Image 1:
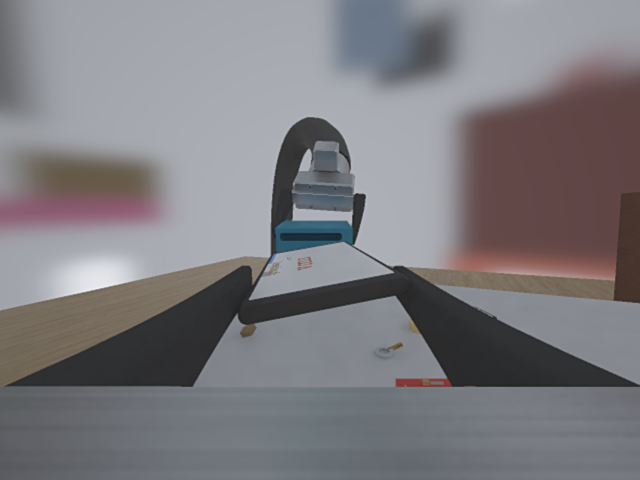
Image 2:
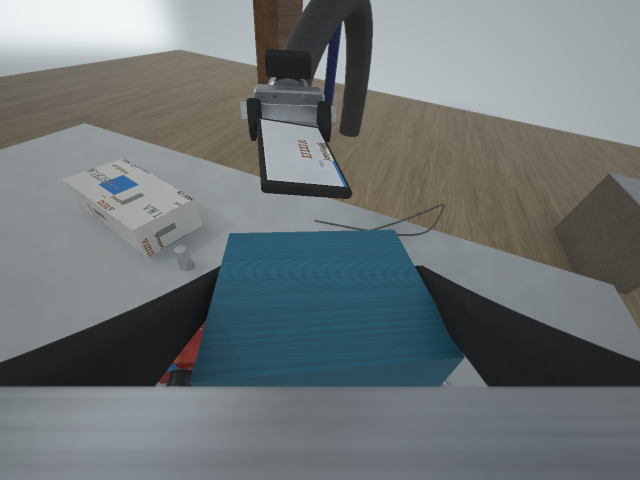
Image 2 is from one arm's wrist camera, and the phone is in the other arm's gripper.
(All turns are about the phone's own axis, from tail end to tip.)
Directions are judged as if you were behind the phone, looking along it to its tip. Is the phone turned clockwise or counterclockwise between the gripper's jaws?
counterclockwise
